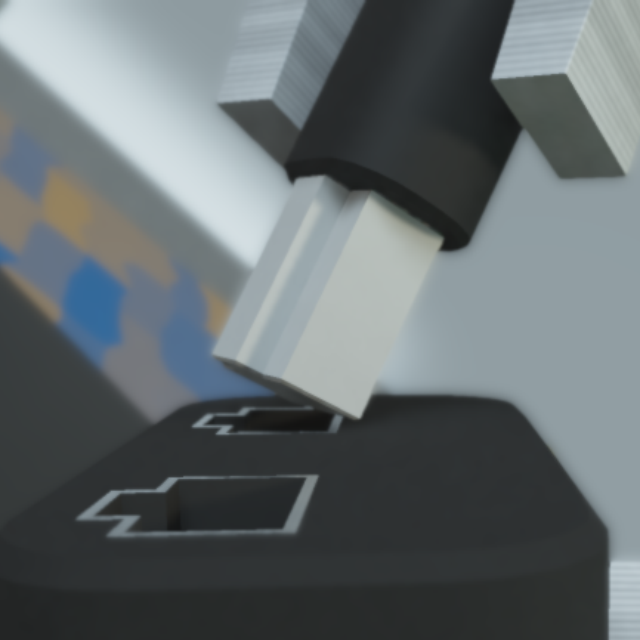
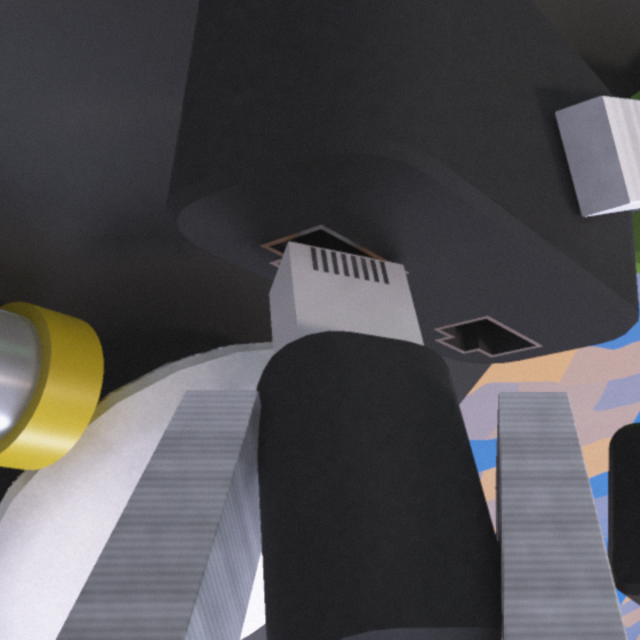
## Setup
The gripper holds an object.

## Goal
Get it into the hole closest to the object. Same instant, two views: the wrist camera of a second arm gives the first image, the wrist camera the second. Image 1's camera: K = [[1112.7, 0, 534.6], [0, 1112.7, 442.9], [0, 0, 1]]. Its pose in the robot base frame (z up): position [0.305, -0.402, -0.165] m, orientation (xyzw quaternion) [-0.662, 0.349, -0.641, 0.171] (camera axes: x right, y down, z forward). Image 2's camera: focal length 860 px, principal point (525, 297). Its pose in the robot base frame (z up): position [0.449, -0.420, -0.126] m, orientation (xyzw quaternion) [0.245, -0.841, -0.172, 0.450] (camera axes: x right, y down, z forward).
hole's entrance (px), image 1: (286, 420)
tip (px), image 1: (286, 393)
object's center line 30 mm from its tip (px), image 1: (455, 41)
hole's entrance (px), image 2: (337, 259)
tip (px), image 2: (336, 277)
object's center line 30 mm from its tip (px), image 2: (378, 530)
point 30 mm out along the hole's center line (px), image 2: (314, 571)
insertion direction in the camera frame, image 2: [-0.02, -0.92, 0.38]
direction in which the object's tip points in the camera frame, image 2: [-0.26, -0.64, 0.72]
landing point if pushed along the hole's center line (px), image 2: (338, 259)
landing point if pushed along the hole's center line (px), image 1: (287, 420)

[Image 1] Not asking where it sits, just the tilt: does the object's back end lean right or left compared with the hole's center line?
right

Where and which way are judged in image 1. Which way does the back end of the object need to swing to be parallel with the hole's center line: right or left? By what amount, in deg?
left, 27°

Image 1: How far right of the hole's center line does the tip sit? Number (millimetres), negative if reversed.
0.1

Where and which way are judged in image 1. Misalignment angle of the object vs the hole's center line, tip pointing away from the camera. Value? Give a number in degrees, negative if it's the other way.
-12

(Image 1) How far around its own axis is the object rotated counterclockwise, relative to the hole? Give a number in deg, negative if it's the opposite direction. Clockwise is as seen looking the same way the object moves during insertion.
29
